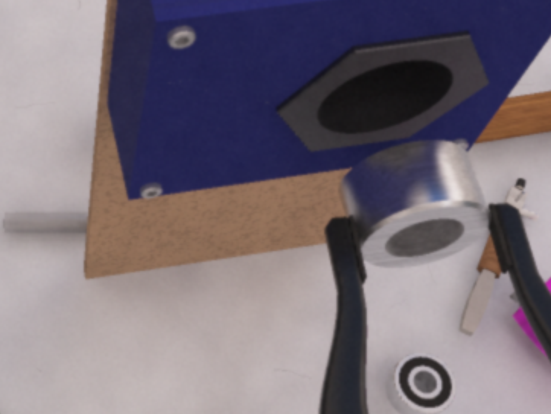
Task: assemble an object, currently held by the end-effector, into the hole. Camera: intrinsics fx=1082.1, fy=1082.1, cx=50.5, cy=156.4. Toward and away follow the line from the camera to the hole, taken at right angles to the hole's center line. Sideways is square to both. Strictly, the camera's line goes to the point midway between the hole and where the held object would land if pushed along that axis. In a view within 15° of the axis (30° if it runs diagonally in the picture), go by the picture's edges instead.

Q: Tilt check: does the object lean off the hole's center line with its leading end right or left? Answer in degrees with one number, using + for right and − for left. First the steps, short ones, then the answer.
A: Leading end at (402, 176)
10 mm back along its center line: (415, 211)
If it were straight, that would be at (415, 213)
The difference has a component of 0.2 px left
At about 4.35 px/mm, that's 0.2 / 4.35 = 0.0 mm
Its back end leans asin(0.0 / 10) = 0° that way
=> 0
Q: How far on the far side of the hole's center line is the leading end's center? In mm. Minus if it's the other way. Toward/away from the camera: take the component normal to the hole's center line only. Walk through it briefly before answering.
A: Leading end at (402, 176), hole at (384, 98)
Gap along the axis ≈ 12.2 mm
Pushed straight in, it lands at (387, 133)
Its miss has a component of 34.2 px away from the camera
Scale that way ≈ 1.78 px/mm
Offset = 34.2 / 1.78 = 19.2 mm
=> 19.2
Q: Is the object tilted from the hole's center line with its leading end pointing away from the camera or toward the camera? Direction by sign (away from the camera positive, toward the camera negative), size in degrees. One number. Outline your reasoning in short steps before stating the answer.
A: If it were straight, the object would be seen about 68° from end-on
It's seen about 62° from end-on
Its back end leans 68 - 62 = 6° toward the camera, so its leading end points away from the camera
=> 6
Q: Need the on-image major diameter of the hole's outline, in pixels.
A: 142 px
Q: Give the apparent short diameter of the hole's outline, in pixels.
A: 61 px
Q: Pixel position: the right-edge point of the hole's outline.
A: (452, 75)
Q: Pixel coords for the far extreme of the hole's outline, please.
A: (393, 125)
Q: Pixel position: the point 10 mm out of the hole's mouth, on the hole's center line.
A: (397, 135)
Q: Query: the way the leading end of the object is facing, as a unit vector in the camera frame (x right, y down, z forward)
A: [-0.12, -0.83, 0.54]
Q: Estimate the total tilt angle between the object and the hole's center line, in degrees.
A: 5 degrees
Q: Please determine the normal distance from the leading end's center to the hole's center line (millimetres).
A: 19.3 mm
